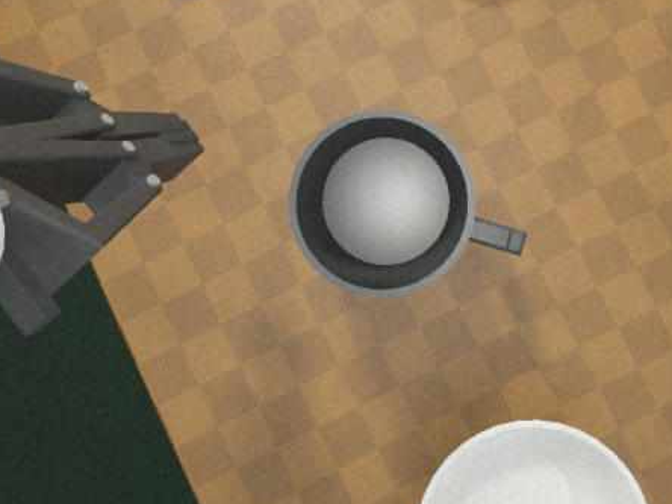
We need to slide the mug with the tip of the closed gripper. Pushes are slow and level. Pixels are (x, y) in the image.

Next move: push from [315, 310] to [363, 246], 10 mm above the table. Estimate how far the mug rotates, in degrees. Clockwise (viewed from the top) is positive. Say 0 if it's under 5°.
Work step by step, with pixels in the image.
In the image, it goes mostly up.
The center of mass is at [395, 204].
The push's line passes through the center of mass.
Pushing up, through the center of mass, slides it with almost no turn.
Answer: 0
